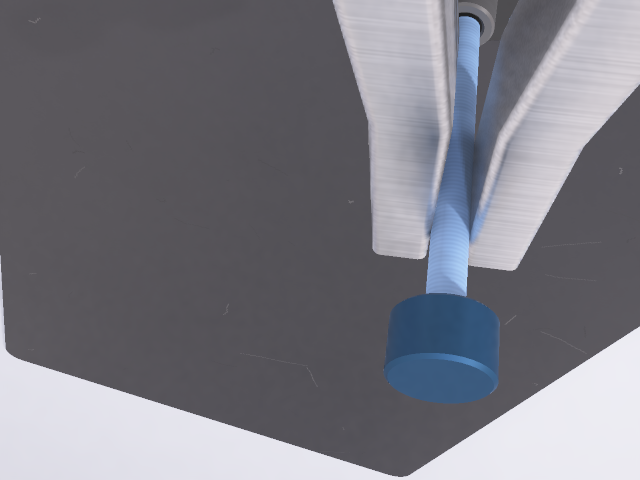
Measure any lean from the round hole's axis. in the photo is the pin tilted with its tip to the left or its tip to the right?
left
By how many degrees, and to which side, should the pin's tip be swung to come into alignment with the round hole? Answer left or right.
3 degrees, right
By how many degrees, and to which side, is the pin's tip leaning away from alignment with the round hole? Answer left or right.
3 degrees, left
